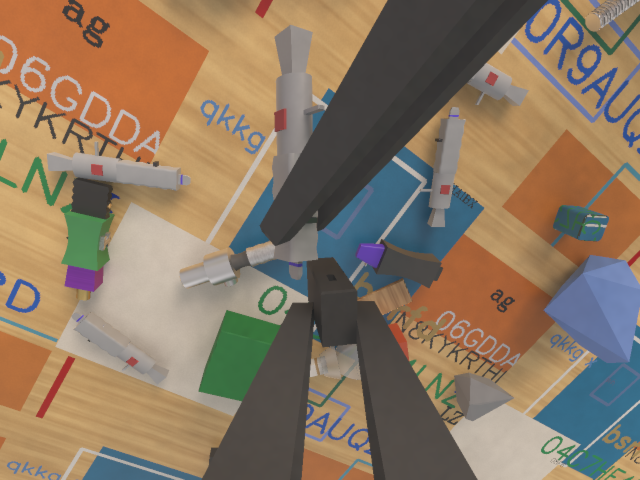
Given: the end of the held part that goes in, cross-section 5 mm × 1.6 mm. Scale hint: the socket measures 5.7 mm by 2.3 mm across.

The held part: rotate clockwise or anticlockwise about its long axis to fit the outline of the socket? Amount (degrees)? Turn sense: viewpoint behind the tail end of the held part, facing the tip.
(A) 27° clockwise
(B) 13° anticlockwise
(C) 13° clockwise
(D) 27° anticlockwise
A
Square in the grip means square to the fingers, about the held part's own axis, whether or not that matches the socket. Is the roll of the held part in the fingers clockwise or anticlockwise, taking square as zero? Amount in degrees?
clockwise, 24°
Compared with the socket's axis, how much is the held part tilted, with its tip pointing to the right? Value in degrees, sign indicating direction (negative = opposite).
-2
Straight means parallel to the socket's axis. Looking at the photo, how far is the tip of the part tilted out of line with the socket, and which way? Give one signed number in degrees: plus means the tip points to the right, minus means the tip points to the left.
-2°
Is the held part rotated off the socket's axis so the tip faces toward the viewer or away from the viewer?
toward
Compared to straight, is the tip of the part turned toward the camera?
Yes
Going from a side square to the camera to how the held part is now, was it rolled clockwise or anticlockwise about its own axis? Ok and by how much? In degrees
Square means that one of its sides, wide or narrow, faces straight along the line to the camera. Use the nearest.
anticlockwise, 32°
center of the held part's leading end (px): (295, 278)
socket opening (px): (331, 277)
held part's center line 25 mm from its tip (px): (294, 191)
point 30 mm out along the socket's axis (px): (328, 173)
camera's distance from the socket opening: 10.7 cm
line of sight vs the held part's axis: 78°
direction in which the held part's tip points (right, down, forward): [0.00, 0.99, 0.13]
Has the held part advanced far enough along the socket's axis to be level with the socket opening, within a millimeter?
yes
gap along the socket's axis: 0.3 mm
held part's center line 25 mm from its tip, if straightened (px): (291, 192)
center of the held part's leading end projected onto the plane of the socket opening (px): (295, 279)
